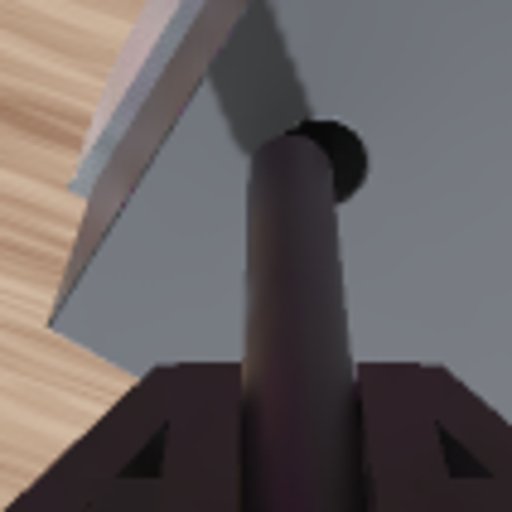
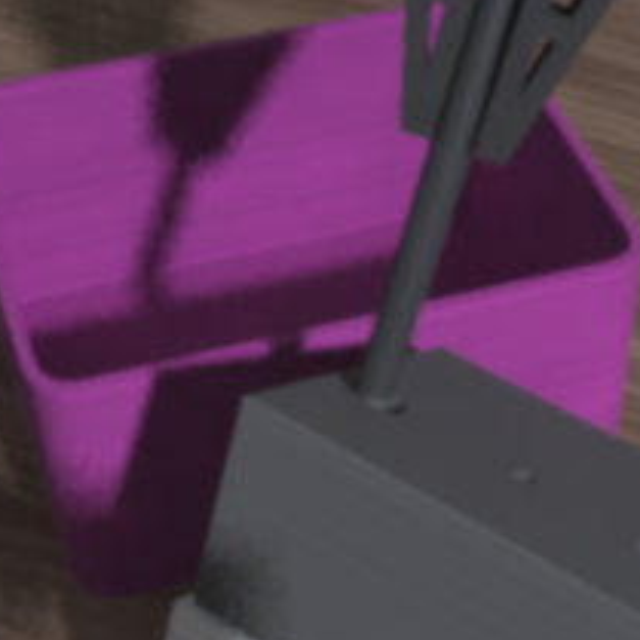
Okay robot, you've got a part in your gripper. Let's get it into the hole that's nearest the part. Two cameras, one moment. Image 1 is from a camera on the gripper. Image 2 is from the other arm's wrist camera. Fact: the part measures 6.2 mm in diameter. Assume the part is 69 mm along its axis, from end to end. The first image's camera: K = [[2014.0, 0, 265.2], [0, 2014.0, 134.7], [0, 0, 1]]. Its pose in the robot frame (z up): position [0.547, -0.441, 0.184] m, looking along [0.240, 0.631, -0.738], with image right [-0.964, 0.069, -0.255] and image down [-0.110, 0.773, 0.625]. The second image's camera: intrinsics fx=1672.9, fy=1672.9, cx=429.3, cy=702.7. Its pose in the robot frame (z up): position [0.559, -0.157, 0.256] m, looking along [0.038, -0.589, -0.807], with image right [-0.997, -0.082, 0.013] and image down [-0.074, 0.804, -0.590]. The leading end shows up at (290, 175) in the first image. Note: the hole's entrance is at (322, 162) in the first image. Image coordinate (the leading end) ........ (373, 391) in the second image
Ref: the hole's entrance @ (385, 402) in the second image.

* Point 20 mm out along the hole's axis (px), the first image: (324, 254)
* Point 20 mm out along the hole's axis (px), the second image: (422, 280)
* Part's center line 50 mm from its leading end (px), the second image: (476, 66)
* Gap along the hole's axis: 1.3 mm
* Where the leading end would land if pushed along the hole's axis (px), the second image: (371, 399)
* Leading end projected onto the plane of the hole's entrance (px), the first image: (290, 169)

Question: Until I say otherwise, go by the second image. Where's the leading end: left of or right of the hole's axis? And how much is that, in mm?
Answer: Left, 2.3 mm

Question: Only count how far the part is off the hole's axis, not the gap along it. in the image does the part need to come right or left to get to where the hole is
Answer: right

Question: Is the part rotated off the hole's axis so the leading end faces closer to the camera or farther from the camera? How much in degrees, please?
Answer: Farther, 1°

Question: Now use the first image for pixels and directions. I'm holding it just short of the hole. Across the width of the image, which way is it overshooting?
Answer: To the left.
